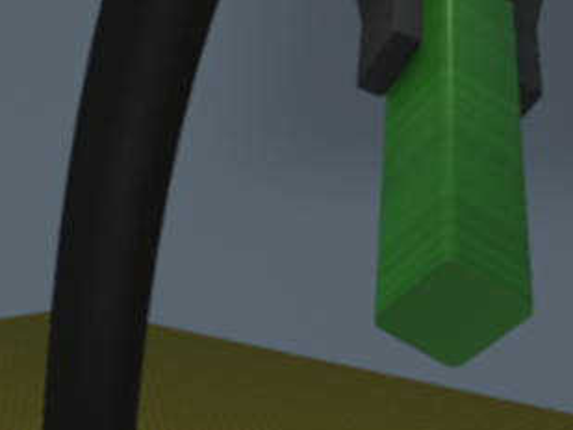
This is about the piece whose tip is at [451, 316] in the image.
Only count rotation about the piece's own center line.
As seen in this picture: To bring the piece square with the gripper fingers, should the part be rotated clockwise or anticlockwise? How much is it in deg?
anticlockwise, 8.7°
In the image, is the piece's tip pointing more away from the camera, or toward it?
toward
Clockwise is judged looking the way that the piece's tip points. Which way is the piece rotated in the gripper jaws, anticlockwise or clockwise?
anticlockwise
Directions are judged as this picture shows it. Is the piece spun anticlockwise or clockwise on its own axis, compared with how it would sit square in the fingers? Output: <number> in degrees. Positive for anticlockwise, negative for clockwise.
-8.7
